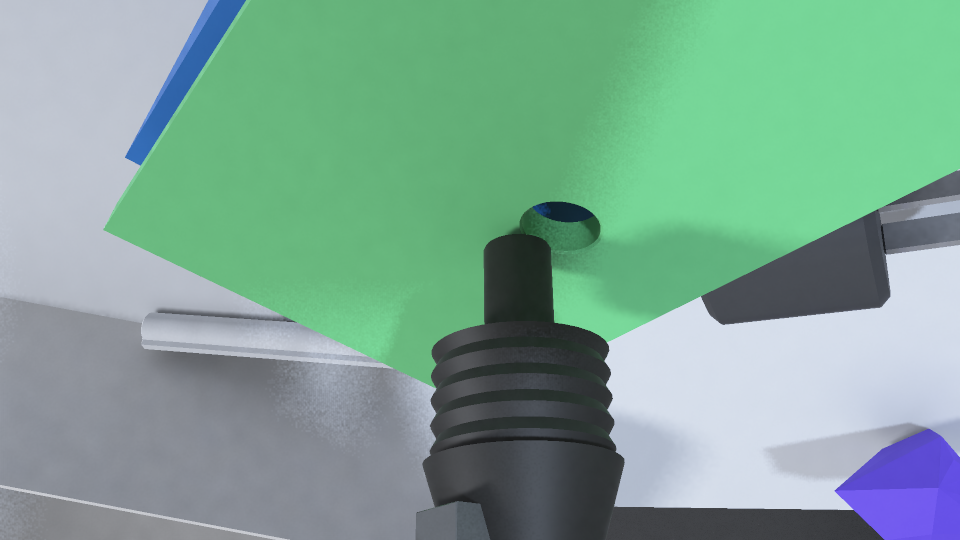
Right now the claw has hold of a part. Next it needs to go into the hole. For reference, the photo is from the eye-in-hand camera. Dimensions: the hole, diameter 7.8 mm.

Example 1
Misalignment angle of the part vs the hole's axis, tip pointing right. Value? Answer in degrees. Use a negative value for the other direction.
-9.7

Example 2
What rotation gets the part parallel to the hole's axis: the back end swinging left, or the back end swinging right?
left

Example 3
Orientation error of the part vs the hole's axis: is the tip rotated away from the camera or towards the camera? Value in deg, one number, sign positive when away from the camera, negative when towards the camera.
-10.3

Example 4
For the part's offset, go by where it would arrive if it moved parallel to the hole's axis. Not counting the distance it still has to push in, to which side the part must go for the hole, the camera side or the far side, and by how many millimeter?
To the camera side, 3.1 mm.
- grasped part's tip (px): [517, 248]
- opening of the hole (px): [560, 228]
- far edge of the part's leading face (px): [514, 262]
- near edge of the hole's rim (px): [565, 203]
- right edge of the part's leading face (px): [550, 248]
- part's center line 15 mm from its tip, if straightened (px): [495, 377]
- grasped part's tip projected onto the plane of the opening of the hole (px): [518, 241]
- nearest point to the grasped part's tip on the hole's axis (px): [559, 236]
